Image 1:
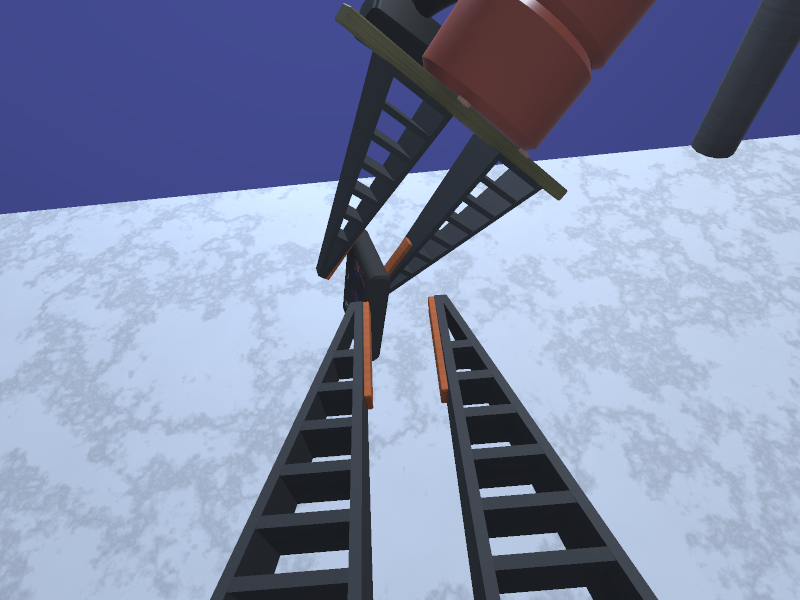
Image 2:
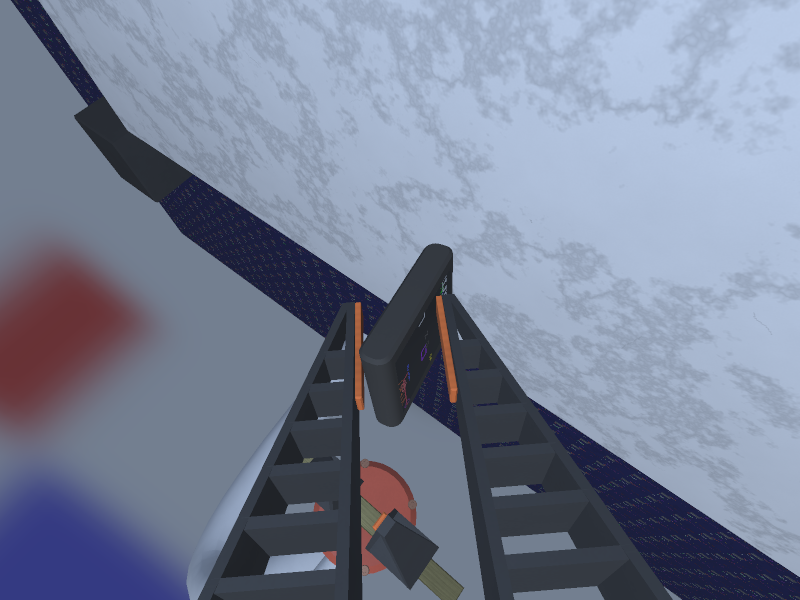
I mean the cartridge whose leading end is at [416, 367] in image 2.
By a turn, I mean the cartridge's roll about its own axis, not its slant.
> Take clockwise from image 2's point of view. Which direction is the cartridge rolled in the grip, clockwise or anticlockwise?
Clockwise
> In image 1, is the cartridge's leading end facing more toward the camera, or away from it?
Toward
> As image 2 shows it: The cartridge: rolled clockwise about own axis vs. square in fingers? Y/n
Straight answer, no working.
Yes
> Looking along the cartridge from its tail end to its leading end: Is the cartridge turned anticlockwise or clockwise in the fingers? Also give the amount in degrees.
Clockwise, 30 degrees
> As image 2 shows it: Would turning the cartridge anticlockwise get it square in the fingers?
Yes
